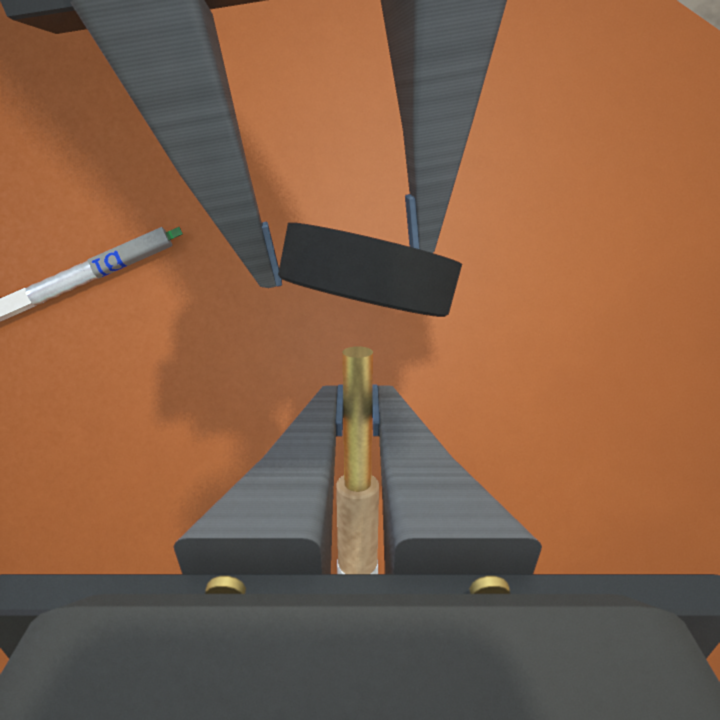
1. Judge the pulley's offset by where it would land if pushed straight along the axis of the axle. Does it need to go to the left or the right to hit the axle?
left
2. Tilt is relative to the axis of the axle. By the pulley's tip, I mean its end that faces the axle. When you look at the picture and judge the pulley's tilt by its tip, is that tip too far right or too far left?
The tip is too far left.
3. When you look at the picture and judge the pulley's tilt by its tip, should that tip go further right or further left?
The tip should go further right.
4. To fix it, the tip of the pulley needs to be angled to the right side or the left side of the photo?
It needs to be angled to the right side.
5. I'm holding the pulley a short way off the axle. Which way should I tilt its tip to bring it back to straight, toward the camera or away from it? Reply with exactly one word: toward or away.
away
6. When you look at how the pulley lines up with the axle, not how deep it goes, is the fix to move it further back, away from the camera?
No
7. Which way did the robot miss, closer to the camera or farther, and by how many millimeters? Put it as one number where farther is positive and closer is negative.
+15.8 mm
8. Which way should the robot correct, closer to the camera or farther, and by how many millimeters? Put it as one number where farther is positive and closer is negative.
-15.8 mm
